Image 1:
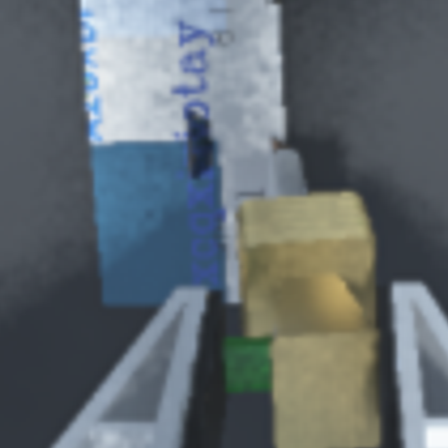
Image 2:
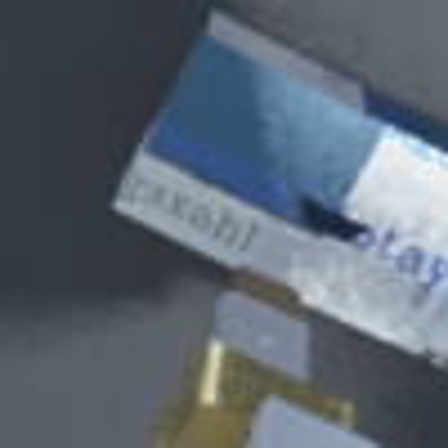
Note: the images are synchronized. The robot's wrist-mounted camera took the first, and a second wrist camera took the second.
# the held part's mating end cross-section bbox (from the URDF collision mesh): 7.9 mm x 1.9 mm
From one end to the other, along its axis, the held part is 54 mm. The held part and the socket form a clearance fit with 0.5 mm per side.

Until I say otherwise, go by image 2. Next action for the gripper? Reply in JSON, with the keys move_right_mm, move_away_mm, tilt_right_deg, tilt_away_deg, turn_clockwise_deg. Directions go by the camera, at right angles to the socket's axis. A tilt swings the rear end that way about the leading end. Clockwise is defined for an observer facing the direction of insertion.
{"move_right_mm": 6.3, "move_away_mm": -7.1, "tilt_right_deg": 1, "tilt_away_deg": -4, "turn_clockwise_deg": 0}
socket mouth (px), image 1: (199,144)
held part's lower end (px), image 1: (281,166)
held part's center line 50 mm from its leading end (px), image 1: (323,371)
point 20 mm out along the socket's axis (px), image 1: (192,214)
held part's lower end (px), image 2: (266,284)
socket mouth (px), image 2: (327,221)
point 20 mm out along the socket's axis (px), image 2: (328,297)
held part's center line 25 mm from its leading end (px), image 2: (255,404)
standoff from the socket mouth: 1.4 mm
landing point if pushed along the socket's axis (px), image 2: (266,279)
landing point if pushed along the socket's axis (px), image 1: (281,161)
